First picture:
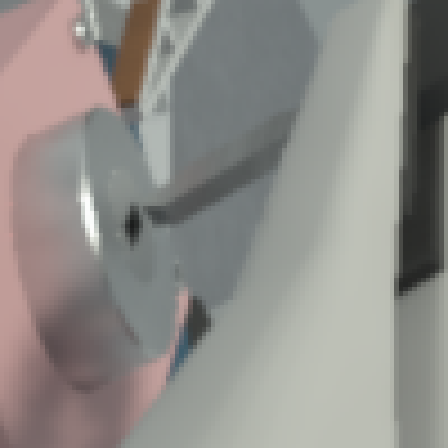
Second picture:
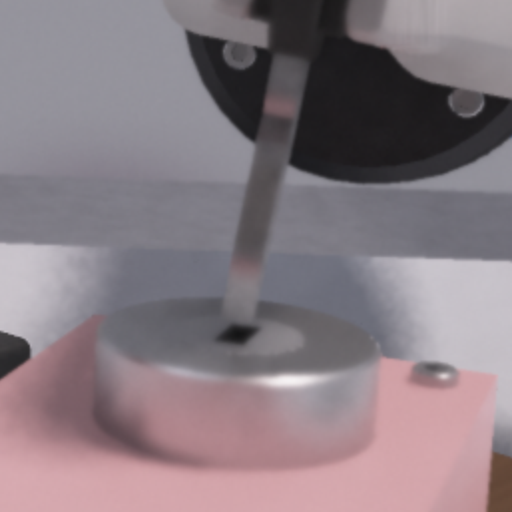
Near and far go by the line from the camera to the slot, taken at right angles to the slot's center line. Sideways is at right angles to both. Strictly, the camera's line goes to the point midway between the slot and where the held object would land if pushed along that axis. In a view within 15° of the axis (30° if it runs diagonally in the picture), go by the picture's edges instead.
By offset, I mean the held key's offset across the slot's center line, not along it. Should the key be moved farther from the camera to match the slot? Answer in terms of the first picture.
No
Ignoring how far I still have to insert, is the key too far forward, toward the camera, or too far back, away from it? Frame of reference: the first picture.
It's too far back.
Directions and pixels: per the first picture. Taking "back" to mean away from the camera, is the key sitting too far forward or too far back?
too far back
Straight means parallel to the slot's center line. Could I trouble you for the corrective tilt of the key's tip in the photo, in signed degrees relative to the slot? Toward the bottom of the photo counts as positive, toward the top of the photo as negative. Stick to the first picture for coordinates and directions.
-4.4°
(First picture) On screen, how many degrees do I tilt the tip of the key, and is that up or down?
4.4°, up
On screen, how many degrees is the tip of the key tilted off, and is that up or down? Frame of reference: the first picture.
4.4°, down
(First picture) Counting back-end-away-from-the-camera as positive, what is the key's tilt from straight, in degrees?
-8.6 degrees
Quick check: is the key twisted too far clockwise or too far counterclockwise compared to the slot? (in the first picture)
counterclockwise
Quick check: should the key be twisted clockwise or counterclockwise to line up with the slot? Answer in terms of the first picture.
clockwise
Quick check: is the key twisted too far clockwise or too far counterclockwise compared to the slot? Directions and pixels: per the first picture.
counterclockwise
